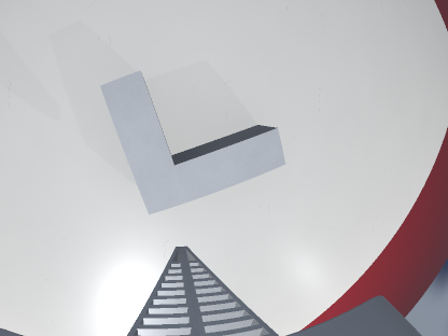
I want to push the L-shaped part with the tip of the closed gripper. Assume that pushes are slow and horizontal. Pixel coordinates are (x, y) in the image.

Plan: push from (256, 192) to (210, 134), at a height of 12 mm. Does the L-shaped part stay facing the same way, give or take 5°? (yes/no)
no
